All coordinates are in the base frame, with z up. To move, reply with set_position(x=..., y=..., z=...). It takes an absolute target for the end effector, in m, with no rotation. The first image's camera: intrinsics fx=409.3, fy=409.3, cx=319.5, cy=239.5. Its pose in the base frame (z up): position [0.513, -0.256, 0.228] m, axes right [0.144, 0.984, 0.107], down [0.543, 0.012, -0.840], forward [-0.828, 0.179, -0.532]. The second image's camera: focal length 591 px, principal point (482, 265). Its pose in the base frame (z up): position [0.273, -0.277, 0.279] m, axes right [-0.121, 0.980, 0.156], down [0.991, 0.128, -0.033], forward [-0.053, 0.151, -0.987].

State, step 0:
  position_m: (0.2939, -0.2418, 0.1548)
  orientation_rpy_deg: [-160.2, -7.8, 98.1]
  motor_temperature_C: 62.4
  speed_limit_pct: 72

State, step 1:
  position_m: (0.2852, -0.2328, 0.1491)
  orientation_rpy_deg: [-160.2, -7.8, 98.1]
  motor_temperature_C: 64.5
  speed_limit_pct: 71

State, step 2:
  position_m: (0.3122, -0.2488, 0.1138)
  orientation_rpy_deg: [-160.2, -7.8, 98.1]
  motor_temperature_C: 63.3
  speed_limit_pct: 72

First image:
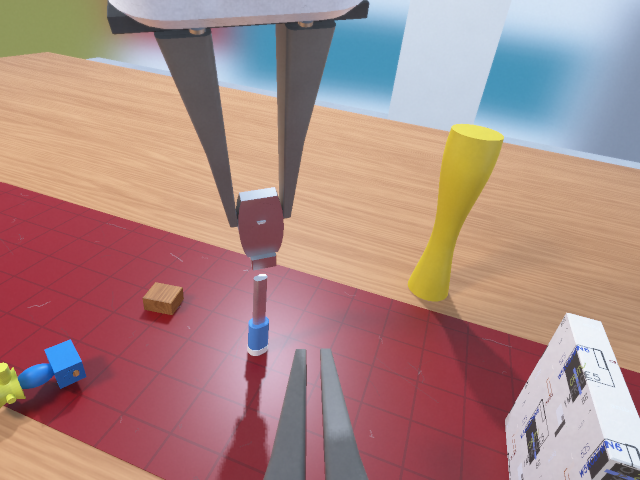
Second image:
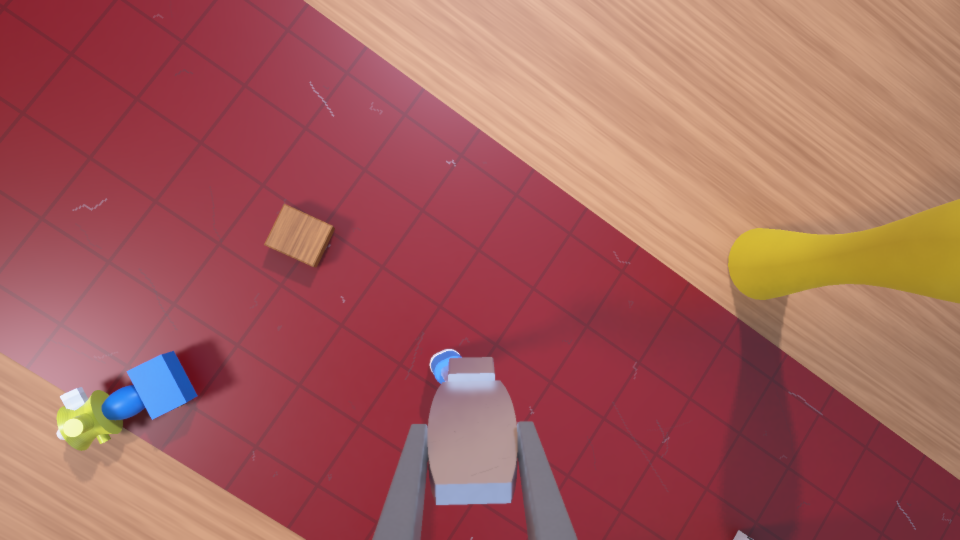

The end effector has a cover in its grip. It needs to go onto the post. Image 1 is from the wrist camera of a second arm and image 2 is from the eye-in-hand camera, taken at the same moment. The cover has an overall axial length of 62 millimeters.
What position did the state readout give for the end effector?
(0.3122, -0.2488, 0.1138)

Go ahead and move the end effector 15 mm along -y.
set_position(x=0.3122, y=-0.2638, z=0.1138)
